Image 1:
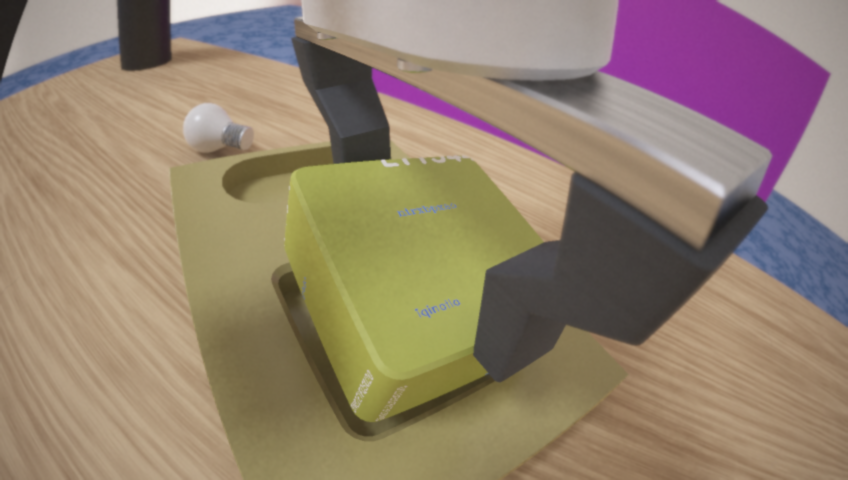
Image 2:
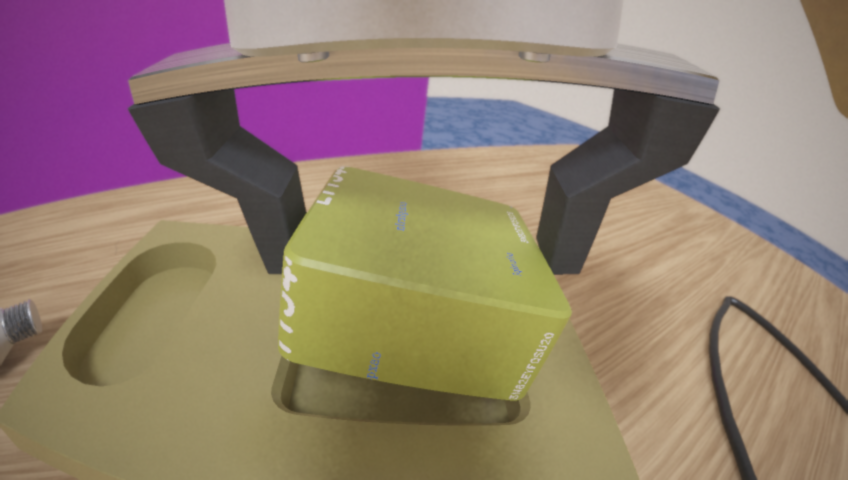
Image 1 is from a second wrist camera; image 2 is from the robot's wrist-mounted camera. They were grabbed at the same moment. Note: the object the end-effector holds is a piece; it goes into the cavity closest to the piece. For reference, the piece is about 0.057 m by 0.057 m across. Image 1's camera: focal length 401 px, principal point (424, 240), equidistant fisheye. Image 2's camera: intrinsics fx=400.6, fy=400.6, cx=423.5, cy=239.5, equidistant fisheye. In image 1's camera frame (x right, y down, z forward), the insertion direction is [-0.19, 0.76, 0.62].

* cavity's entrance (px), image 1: (402, 312)
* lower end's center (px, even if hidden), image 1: (410, 297)
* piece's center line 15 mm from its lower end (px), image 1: (427, 262)
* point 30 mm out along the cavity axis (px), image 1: (422, 231)
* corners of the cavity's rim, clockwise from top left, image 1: (273, 271), (429, 231), (536, 349), (358, 440)
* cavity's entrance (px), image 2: (403, 330)
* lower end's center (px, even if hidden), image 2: (408, 309)
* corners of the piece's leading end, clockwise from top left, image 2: (327, 240), (489, 275), (523, 401), (278, 358)
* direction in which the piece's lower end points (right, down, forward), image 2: [-0.25, 0.87, 0.43]
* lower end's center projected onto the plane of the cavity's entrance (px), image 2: (405, 328)
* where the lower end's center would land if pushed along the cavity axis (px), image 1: (406, 313)
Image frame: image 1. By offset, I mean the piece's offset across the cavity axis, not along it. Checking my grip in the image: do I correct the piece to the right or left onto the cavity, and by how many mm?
Left, 1.3 mm
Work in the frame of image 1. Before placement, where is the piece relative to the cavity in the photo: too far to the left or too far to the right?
It's too far to the right.
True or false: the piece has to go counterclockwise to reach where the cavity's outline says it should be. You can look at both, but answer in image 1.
True.
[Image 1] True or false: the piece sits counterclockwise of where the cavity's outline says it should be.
False.
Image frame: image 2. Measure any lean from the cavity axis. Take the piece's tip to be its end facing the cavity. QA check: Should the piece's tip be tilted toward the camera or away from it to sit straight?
The tip should be tilted 3° away from the camera.
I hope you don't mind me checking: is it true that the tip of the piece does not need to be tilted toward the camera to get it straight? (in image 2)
Yes
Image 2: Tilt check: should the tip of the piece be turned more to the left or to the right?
right
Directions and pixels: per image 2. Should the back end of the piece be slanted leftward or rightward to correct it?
It should be slanted leftward.
